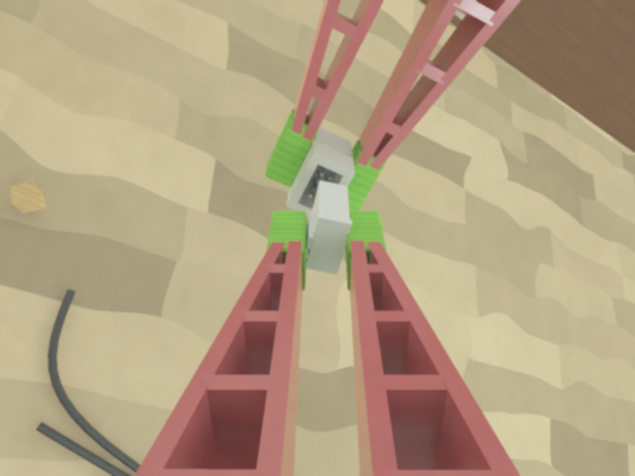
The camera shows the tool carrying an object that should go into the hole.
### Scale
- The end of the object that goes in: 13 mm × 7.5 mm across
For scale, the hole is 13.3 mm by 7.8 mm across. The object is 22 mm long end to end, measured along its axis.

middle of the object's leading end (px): (327,204)
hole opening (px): (320,189)
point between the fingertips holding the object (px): (326,230)
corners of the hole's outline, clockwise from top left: (317,164), (343,175), (322,213), (297,203)
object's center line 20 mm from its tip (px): (328,242)
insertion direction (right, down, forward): [0.01, -0.51, 0.86]
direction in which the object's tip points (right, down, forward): [0.01, -0.51, 0.86]
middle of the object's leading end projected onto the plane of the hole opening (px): (327,192)
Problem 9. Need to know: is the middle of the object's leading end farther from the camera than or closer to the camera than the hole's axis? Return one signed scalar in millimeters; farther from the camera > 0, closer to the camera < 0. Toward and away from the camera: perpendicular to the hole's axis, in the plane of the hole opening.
1.0
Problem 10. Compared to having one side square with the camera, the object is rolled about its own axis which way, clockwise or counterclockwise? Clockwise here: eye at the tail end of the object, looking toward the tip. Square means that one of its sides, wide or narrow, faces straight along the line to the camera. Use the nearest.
clockwise
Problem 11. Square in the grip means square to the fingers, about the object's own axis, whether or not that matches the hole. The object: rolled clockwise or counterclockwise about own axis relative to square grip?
clockwise
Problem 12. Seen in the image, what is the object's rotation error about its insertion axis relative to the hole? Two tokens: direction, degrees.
anticlockwise 13
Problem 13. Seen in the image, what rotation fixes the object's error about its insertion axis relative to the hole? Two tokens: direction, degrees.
clockwise 13
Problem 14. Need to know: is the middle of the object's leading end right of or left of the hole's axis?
right
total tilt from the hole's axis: 0 degrees
